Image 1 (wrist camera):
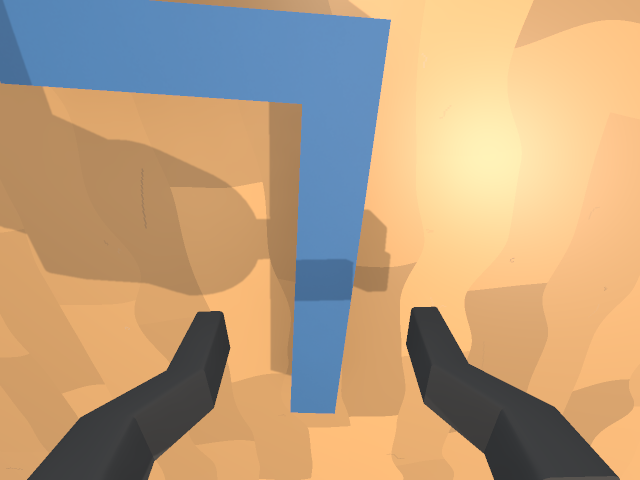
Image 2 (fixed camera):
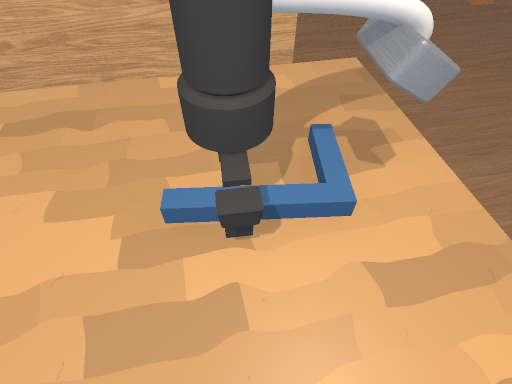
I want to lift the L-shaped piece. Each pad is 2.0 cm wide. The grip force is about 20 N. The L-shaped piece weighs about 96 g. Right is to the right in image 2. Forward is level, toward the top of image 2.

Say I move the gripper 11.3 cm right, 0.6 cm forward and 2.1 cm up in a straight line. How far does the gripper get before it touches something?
All the way
